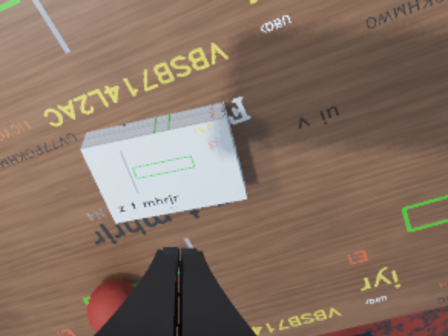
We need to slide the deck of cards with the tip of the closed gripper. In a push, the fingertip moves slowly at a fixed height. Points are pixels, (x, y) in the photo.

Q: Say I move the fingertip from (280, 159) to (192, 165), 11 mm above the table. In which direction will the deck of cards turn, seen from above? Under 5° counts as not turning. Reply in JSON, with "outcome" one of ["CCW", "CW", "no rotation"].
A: {"outcome": "no rotation"}
